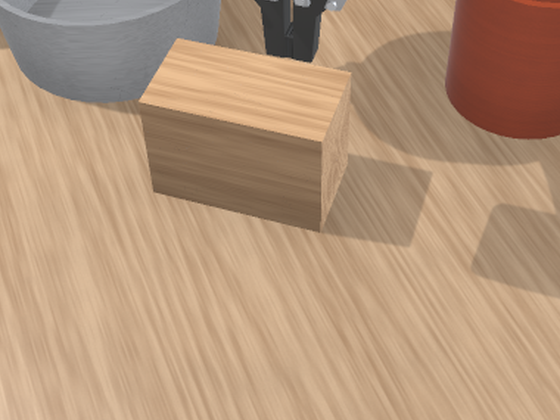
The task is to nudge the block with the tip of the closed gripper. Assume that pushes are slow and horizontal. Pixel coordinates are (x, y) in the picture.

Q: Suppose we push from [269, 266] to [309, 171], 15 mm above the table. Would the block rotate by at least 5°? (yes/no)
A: yes
